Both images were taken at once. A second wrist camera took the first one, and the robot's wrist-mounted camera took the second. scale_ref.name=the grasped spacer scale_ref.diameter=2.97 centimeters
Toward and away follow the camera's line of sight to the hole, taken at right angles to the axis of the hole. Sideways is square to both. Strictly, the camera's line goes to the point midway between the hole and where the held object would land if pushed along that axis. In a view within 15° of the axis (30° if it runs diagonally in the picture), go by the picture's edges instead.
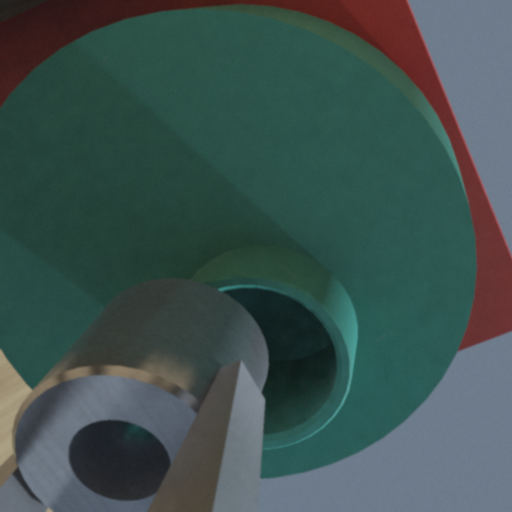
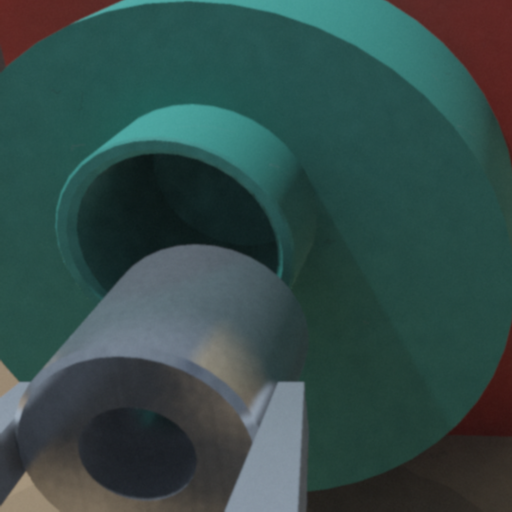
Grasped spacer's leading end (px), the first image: (181, 355)
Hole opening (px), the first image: (252, 367)
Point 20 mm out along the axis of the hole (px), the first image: (223, 436)
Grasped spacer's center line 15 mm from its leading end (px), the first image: (147, 412)
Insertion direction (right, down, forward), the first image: [-0.02, -0.30, 0.95]
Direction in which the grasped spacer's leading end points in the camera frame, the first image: [0.00, -0.35, 0.94]
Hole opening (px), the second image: (175, 249)
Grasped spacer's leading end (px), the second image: (209, 333)
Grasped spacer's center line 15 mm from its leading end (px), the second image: (170, 399)
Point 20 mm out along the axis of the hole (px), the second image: (111, 328)
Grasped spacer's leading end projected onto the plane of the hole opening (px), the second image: (225, 305)
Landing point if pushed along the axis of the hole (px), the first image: (194, 334)

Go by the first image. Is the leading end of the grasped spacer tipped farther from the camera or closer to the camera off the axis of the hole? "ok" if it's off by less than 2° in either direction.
Closer

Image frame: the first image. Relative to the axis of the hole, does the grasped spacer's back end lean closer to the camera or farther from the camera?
Farther

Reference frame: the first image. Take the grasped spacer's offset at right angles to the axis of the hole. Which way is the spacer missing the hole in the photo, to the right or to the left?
It's missing it to the left.

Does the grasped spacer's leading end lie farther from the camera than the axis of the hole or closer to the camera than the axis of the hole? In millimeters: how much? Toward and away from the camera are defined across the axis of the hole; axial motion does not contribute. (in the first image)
1 mm closer

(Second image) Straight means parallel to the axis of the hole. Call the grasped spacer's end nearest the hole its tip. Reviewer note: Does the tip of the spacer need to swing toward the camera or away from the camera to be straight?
The tip needs to swing 3° toward the camera.
